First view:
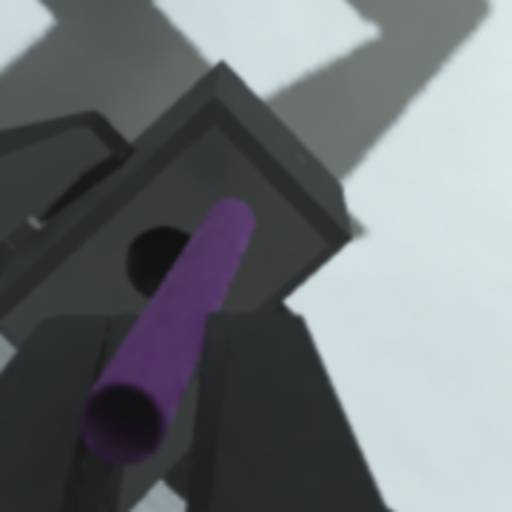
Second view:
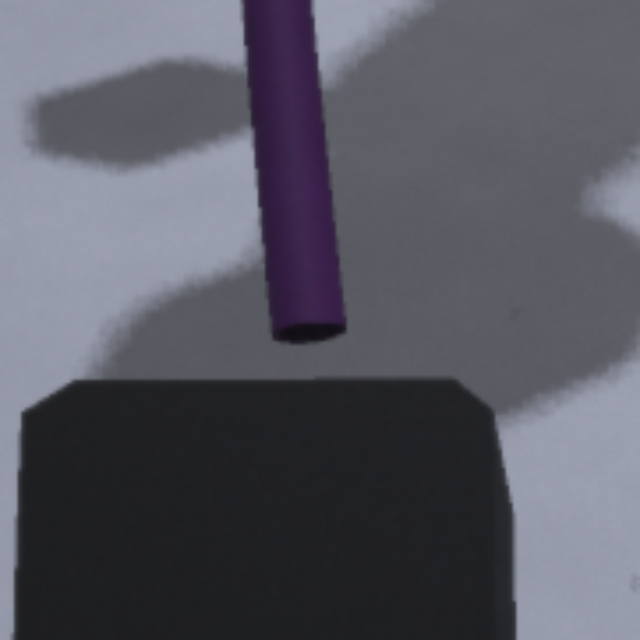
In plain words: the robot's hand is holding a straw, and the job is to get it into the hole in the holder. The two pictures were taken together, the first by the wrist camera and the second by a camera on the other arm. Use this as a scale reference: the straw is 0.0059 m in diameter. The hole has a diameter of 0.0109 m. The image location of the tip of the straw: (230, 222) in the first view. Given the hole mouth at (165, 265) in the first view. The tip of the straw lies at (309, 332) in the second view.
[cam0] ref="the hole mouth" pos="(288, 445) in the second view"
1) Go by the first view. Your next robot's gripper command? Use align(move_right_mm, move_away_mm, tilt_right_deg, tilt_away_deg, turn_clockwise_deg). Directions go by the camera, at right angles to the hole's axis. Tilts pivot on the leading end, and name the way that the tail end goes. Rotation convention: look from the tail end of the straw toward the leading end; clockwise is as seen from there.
align(-7.5, 10.7, 5, 6, 0)
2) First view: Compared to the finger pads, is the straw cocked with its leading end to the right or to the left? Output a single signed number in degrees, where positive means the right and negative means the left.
0
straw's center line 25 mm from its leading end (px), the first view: (210, 259)
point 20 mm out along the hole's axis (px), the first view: (154, 315)
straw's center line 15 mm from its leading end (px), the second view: (291, 156)
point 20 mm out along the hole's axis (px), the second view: (295, 173)
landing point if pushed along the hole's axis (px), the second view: (306, 474)
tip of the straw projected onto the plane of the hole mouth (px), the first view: (233, 198)
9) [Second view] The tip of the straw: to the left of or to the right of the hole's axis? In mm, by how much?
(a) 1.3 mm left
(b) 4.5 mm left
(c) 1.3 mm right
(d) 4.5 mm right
c
